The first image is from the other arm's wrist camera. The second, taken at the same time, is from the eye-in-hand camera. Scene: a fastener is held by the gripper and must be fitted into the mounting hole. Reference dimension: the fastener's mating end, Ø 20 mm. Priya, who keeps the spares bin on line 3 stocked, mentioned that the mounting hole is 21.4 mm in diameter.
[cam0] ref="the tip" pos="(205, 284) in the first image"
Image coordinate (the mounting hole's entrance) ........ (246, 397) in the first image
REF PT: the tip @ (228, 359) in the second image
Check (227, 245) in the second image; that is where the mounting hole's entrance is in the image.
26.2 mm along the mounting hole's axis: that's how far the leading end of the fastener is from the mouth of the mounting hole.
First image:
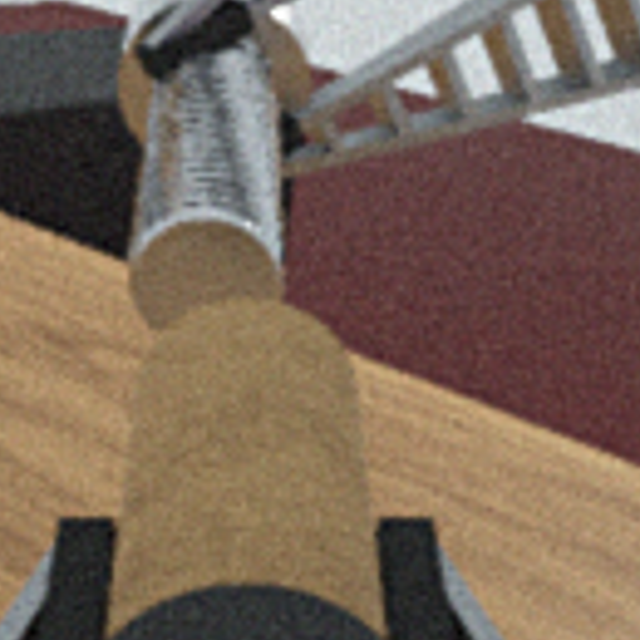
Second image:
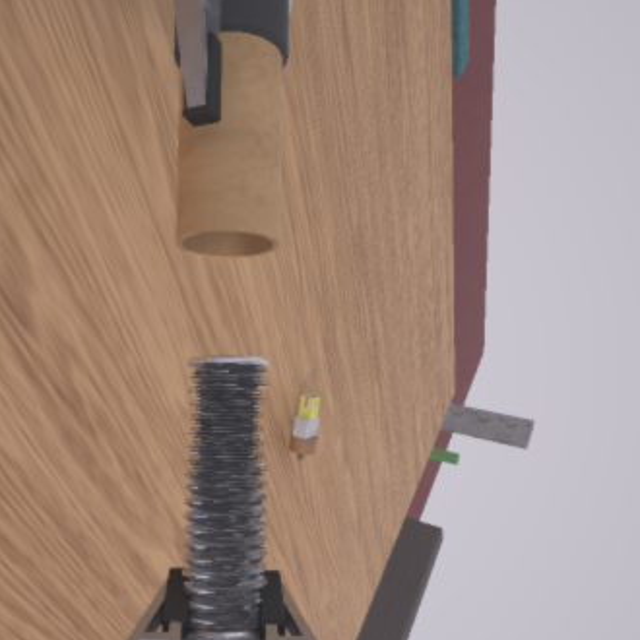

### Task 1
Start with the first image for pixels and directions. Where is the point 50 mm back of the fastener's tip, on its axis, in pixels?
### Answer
(213, 116)

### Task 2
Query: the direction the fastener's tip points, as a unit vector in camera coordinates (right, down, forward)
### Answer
[0.00, 0.32, -0.95]

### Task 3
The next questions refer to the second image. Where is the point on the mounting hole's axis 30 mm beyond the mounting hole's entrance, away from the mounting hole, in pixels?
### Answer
(225, 374)

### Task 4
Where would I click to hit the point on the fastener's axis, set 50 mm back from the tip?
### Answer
(224, 575)

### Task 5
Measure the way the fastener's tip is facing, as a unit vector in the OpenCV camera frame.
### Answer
[0.02, -1.00, 0.08]

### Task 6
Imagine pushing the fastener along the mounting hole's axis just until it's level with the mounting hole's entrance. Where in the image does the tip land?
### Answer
(230, 250)

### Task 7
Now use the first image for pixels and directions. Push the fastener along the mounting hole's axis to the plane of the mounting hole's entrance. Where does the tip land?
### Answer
(199, 408)

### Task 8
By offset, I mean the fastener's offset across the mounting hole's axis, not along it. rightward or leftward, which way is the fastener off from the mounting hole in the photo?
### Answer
leftward

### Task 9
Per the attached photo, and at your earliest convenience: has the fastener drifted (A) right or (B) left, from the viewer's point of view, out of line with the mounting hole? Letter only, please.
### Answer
B

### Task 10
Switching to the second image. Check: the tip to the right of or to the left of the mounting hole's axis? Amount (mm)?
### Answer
right, 0.6 mm

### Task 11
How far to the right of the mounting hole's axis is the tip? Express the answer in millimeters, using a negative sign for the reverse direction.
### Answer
0.6
